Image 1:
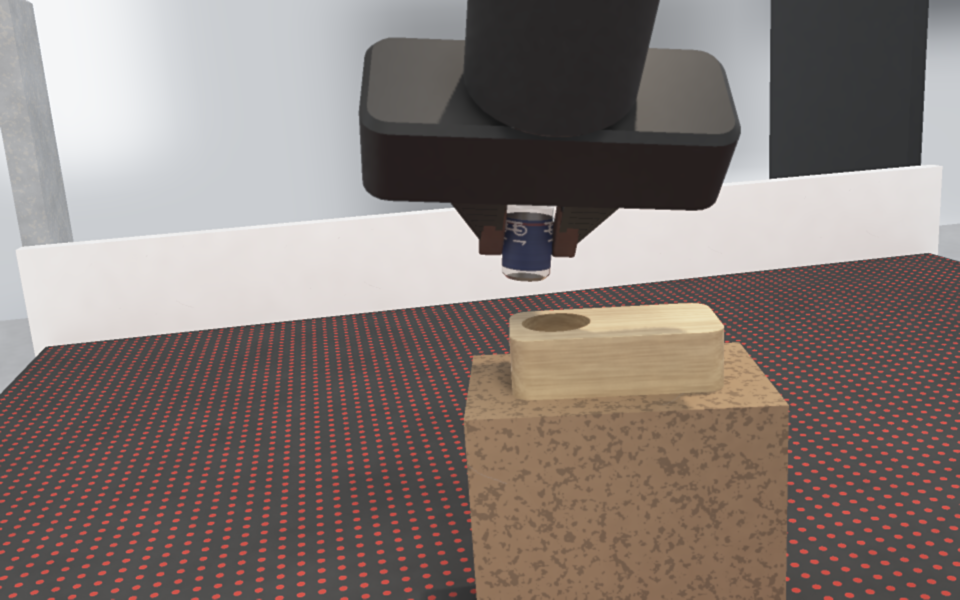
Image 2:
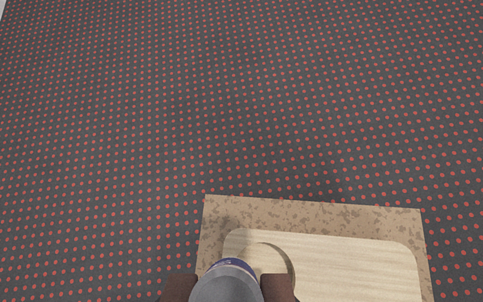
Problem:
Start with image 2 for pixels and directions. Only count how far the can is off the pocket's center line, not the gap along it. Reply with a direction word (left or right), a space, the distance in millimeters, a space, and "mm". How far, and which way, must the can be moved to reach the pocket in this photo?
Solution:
right 12 mm
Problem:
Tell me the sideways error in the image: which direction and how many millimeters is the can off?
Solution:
Left, 12 mm
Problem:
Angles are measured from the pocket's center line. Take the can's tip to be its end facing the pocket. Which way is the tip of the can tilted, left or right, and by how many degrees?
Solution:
Left, 5.9 degrees
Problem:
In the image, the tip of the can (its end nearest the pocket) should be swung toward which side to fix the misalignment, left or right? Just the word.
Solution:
right
